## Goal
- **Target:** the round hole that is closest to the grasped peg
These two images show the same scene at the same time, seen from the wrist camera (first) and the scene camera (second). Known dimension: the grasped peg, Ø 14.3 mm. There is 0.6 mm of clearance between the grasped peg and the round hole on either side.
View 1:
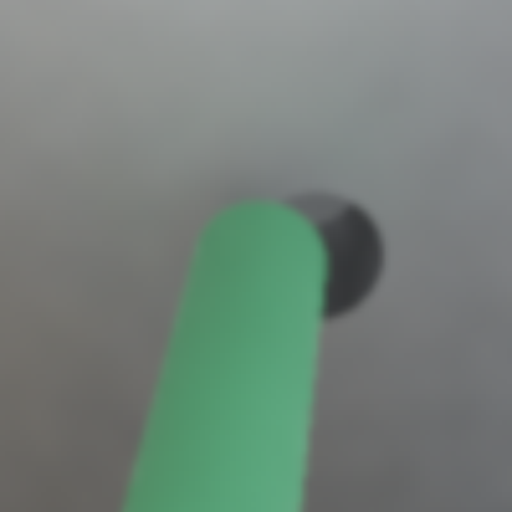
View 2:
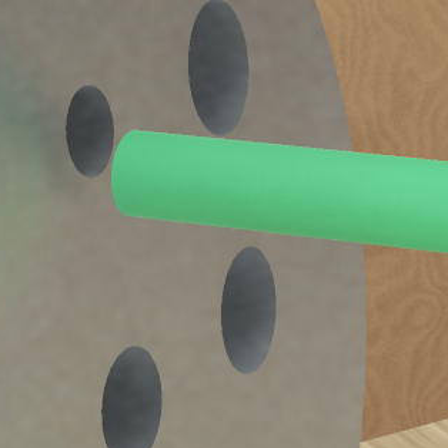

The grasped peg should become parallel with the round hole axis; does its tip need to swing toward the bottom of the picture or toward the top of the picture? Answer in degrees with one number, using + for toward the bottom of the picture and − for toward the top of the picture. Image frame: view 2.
5
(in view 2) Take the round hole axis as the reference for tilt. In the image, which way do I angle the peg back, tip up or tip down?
Tip down
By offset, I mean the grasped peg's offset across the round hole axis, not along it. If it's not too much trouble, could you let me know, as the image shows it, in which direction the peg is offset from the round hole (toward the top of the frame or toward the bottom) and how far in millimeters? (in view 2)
Toward the bottom of the frame, 6.9 mm
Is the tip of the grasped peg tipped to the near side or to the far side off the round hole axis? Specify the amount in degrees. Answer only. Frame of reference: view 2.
near side, 1°
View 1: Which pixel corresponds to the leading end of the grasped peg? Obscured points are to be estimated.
[259, 263]
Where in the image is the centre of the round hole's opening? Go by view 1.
[315, 257]
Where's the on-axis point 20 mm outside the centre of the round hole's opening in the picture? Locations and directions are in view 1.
[325, 323]
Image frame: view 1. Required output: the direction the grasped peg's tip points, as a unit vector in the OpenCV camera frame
[0.06, -0.32, 0.95]
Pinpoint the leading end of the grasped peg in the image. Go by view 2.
[132, 173]
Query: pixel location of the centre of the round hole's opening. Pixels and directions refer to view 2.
[90, 131]
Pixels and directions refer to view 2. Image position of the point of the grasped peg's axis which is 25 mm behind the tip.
[271, 188]
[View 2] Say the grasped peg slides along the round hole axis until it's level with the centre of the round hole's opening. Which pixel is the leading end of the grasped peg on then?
[89, 172]
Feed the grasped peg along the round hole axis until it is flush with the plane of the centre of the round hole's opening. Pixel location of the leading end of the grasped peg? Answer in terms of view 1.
[257, 238]
